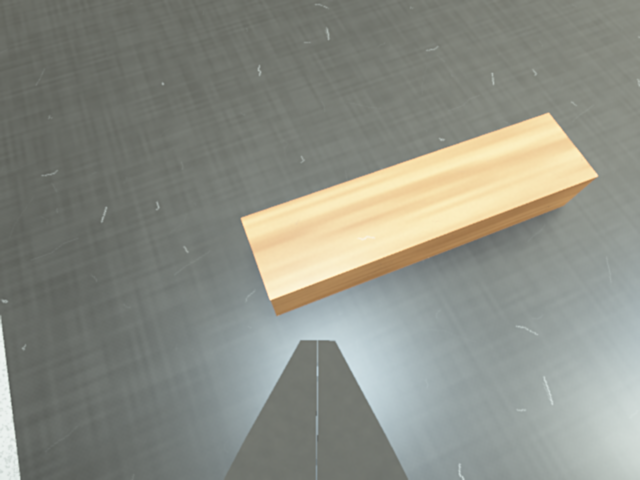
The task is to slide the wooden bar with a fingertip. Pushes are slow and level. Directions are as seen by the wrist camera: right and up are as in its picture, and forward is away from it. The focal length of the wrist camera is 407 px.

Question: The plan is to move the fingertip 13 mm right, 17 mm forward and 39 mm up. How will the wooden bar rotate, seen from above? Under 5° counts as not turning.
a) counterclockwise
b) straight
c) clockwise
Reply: c

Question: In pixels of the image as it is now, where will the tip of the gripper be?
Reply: (352, 236)

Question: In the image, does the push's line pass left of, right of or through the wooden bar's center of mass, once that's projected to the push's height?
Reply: Left of it
